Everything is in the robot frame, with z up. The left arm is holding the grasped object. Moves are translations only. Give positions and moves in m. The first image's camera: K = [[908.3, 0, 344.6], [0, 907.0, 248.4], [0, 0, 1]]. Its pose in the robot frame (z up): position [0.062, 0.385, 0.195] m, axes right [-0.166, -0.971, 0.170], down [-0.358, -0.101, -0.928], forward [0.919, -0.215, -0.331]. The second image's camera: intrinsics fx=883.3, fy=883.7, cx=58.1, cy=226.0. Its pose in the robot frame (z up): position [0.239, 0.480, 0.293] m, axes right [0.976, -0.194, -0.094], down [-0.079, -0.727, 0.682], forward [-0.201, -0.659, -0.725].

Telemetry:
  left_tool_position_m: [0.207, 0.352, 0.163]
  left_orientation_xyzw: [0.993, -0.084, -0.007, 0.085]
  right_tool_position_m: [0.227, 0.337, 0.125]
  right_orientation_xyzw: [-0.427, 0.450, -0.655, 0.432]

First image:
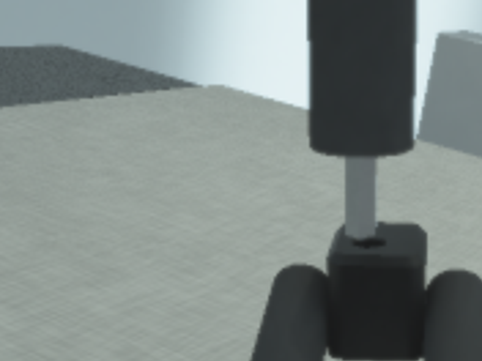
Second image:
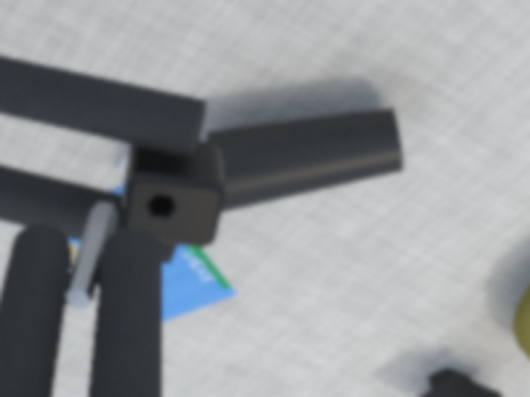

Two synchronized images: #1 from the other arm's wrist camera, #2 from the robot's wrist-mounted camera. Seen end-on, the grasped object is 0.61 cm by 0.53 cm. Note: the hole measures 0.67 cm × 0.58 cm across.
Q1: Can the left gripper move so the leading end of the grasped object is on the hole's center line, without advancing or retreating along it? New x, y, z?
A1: [0.219, 0.348, 0.163]
